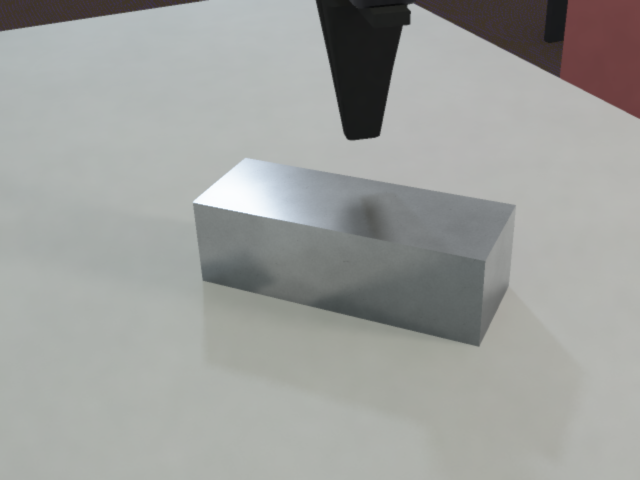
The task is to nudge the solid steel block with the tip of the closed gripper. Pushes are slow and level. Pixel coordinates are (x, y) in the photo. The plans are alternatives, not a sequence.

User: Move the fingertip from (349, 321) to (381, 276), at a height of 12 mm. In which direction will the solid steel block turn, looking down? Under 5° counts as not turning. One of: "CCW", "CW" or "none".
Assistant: CCW

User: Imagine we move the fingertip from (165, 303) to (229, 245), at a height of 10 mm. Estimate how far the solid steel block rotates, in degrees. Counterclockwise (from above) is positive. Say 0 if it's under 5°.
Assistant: -20

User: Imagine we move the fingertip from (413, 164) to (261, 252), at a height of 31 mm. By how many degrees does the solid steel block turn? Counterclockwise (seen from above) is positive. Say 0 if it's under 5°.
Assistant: 46

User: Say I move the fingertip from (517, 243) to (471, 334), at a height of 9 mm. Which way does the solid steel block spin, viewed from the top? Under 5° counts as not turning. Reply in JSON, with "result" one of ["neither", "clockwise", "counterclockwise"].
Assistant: {"result": "clockwise"}

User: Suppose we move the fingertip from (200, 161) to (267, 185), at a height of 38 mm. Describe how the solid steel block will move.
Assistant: It slides along with almost no turn.

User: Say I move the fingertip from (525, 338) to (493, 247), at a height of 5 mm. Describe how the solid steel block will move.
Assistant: It slides, and turns counterclockwise by about 20° (seen from above).

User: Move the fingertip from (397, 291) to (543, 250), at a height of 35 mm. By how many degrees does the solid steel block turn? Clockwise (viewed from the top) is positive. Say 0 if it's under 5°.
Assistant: -14

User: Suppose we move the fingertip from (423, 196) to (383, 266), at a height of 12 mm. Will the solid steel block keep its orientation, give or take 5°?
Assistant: No

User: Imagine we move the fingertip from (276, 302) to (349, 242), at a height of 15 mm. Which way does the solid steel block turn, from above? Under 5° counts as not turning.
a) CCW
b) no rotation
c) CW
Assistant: c

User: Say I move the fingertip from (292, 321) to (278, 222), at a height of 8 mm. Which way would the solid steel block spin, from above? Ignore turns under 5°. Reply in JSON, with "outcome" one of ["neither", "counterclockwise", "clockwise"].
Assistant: {"outcome": "clockwise"}

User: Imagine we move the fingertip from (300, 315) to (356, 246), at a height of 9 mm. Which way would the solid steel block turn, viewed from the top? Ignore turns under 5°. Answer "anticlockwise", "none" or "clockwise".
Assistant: clockwise
